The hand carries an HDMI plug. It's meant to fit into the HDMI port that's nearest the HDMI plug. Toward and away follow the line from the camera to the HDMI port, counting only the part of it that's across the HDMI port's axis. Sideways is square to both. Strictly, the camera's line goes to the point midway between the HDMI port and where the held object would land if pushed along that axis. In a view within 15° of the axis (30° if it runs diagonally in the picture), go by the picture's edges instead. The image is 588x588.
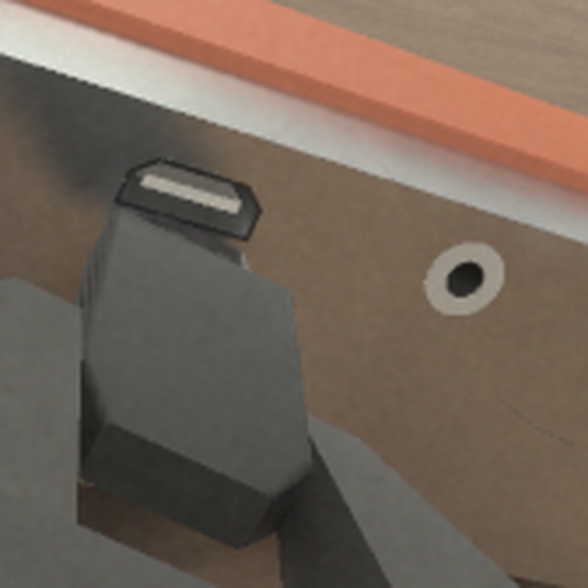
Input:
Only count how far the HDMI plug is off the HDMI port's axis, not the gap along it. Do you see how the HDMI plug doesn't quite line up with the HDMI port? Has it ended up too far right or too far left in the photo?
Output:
It's ended up too far left.

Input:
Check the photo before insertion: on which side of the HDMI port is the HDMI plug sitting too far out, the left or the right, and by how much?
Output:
The left, 2.4 mm

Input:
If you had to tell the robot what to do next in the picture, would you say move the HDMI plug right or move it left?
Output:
I'd say move it right.

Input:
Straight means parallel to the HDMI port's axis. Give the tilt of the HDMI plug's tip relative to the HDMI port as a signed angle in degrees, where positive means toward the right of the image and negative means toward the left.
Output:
+9°

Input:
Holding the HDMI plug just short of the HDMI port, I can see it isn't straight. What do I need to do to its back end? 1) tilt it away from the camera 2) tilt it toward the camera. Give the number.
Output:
1

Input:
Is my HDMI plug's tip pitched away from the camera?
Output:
Yes.

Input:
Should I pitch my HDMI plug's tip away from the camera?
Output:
No.

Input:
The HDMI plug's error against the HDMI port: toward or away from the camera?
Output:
Away

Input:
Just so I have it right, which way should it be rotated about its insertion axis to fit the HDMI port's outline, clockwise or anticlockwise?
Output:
Anticlockwise
